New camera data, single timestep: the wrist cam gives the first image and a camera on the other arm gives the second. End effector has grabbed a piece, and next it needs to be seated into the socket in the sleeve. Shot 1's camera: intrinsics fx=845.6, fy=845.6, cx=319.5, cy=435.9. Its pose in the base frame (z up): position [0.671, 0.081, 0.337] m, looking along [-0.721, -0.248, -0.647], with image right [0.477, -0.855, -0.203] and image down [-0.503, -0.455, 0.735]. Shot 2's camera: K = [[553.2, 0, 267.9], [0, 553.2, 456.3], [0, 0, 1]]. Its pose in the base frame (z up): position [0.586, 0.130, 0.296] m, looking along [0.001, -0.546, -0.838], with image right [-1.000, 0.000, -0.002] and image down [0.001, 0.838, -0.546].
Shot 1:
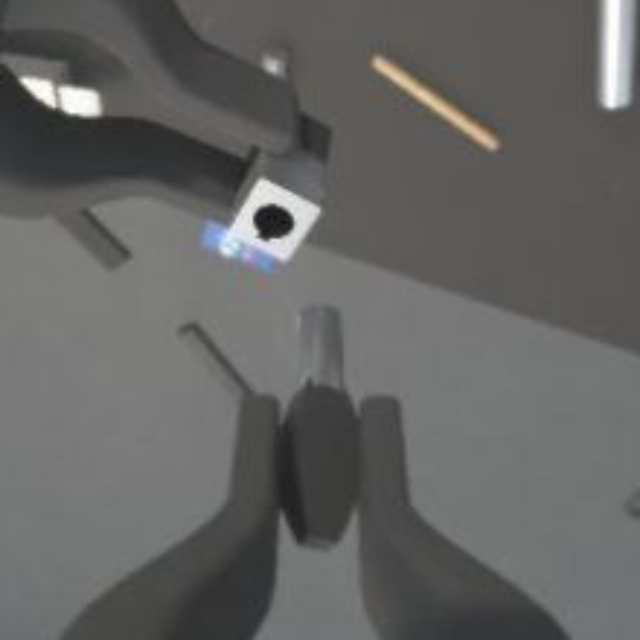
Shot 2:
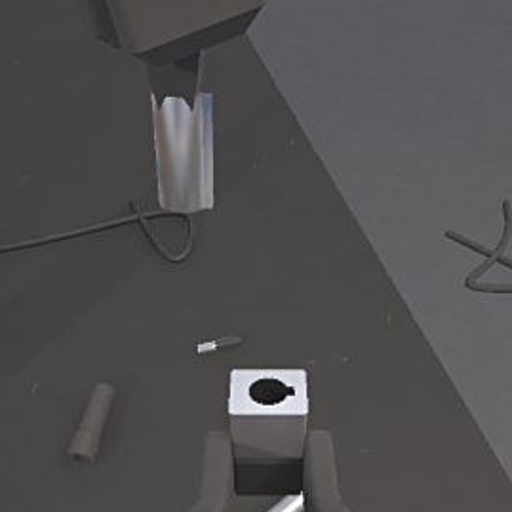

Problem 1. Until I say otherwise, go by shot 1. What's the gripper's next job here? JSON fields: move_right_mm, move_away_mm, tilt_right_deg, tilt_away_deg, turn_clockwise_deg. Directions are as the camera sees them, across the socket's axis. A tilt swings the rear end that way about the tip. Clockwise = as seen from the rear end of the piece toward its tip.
{"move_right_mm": -9.1, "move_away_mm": 9.1, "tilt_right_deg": -6, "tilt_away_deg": -5, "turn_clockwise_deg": 0}

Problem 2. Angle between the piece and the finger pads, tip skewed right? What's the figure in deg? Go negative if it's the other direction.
-0.2
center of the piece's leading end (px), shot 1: (320, 318)
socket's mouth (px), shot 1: (273, 221)
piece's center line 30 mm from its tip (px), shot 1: (318, 520)
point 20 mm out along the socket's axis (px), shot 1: (256, 306)
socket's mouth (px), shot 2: (268, 391)
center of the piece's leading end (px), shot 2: (182, 205)
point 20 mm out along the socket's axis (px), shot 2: (268, 287)
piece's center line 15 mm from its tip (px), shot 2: (176, 72)
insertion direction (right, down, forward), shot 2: [0.00, 0.65, 0.76]
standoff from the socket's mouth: 29.3 mm
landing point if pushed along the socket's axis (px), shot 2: (202, 370)
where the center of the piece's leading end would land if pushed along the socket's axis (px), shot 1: (337, 185)

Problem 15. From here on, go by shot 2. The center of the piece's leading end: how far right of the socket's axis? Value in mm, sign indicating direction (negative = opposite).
-11.2

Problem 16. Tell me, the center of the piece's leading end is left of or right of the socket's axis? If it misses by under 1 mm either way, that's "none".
left

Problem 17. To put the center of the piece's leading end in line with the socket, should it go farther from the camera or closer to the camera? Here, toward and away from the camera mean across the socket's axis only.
closer

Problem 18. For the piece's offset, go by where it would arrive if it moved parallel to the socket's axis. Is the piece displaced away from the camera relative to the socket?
Yes
